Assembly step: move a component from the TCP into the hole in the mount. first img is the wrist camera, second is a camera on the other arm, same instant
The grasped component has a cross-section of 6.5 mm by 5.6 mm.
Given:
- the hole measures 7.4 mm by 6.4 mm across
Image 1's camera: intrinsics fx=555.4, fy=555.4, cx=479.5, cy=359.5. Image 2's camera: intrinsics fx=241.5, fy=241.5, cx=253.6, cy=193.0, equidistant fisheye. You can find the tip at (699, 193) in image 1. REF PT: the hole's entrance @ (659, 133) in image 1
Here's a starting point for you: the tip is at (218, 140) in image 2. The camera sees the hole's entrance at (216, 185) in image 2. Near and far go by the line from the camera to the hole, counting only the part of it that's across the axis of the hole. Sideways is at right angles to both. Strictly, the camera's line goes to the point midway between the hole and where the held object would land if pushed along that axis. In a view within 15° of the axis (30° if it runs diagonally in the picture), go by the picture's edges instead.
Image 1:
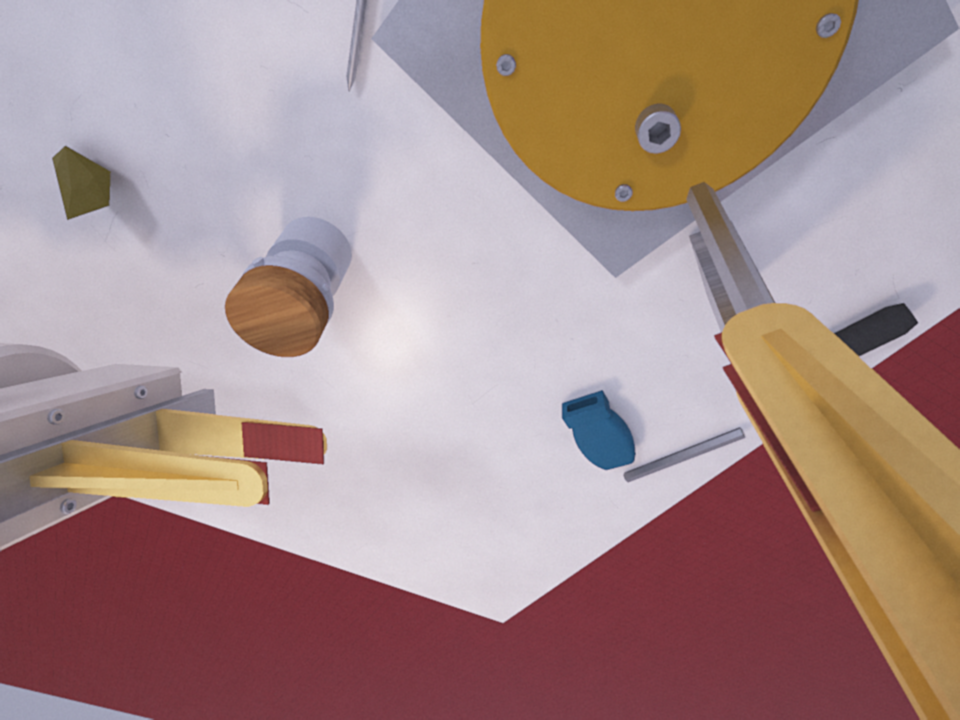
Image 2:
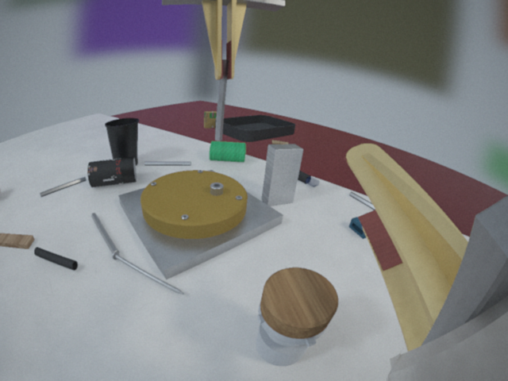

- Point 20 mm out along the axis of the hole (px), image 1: (670, 158)
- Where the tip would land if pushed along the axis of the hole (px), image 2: (216, 184)
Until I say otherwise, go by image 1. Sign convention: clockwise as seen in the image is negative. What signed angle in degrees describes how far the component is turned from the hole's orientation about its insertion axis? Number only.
-19.9
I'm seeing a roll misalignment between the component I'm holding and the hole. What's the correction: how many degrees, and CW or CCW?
19.9° CCW
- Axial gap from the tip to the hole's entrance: 4.35 cm
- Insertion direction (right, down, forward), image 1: [0.09, -0.66, 0.75]
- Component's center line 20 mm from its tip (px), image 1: (719, 234)
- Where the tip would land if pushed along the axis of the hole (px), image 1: (669, 131)
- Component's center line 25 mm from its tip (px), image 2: (220, 112)
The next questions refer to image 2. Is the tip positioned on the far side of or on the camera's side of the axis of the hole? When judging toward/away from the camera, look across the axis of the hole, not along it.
Far side
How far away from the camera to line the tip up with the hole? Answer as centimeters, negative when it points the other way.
-0.29
